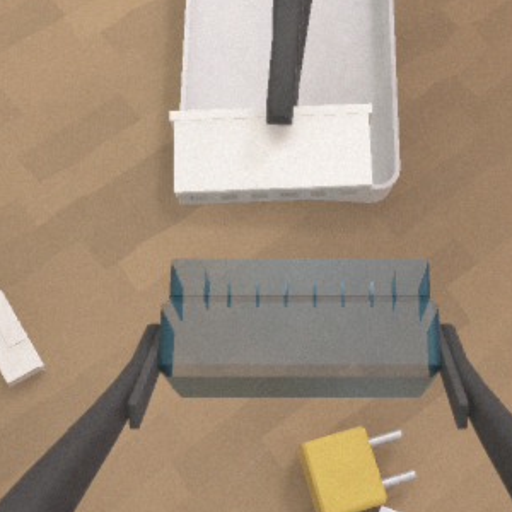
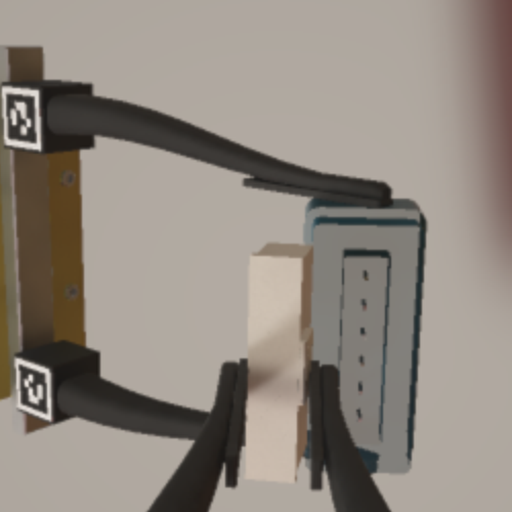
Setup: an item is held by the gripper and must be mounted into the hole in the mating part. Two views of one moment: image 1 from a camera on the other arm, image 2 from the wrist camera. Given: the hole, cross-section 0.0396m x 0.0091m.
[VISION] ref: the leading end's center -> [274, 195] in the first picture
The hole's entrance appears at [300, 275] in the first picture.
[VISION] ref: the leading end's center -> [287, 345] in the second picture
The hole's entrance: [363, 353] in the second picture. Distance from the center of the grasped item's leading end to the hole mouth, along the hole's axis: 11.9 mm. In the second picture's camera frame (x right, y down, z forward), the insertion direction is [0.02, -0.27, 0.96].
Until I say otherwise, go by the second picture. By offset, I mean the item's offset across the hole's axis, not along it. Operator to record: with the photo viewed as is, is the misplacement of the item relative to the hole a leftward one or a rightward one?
Leftward

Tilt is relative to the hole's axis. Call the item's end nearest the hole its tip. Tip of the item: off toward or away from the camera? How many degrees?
Away, 3°

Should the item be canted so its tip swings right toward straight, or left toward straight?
Left

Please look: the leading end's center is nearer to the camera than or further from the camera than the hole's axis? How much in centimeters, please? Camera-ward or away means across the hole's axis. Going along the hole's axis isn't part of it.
0.67 cm nearer

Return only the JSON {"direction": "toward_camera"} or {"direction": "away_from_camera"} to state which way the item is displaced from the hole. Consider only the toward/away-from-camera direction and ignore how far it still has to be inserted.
{"direction": "toward_camera"}

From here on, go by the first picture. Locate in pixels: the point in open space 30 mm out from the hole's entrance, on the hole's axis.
[301, 149]

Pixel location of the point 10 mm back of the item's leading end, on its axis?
[272, 148]

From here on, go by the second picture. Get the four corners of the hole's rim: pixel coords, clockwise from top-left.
[344, 256], [391, 257], [381, 445], [337, 443]

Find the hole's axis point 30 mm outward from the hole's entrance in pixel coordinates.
[373, 409]

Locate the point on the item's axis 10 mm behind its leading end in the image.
[279, 360]

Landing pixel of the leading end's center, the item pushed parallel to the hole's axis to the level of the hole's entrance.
[288, 326]

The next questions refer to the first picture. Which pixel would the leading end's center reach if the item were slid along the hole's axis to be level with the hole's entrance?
[273, 250]

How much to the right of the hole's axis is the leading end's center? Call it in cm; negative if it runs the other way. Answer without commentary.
-0.56

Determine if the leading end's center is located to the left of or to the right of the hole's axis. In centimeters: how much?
0.56 cm left
